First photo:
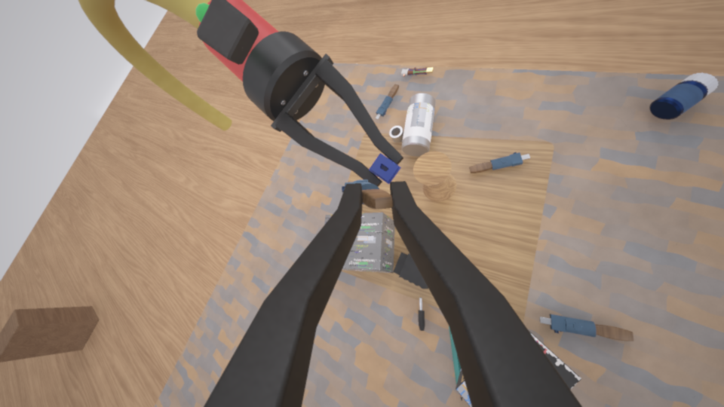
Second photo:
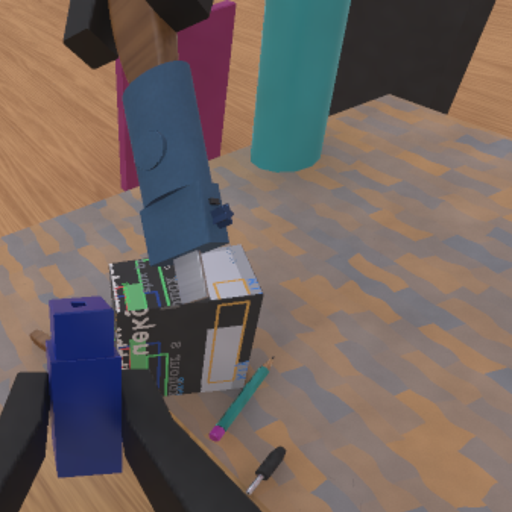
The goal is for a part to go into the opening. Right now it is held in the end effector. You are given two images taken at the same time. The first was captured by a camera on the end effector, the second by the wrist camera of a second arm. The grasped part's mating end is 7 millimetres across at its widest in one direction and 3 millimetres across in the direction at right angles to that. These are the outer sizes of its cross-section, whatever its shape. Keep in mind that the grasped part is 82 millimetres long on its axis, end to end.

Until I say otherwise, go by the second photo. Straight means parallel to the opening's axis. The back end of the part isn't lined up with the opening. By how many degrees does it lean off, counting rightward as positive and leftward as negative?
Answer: -12°
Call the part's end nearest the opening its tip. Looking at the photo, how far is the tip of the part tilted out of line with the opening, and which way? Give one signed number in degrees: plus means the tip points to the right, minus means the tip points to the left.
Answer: 12°
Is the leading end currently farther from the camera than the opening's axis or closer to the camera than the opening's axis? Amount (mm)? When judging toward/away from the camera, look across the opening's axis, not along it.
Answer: 6.3 mm closer
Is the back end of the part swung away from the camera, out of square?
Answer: Yes
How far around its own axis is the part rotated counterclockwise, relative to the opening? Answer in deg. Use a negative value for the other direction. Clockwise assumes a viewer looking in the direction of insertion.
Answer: 38
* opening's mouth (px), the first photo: x=384, y=167
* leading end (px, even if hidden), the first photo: x=352, y=185
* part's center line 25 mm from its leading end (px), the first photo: x=359, y=189
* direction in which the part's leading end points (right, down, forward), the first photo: [-0.23, -0.17, 0.96]
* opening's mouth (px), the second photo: x=79, y=303
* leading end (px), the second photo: x=197, y=300
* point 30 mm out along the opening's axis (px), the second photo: x=74, y=175
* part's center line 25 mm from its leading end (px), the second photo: x=176, y=193
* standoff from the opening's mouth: 1.2 mm
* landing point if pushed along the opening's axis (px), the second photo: x=197, y=305
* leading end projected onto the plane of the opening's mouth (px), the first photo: x=353, y=185
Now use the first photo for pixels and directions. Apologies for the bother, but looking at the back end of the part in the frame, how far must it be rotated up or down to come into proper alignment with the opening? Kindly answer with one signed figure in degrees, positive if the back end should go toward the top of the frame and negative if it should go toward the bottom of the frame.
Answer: +5°
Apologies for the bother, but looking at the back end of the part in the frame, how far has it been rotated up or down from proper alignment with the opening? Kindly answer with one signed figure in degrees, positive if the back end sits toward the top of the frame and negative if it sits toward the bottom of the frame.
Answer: -5°
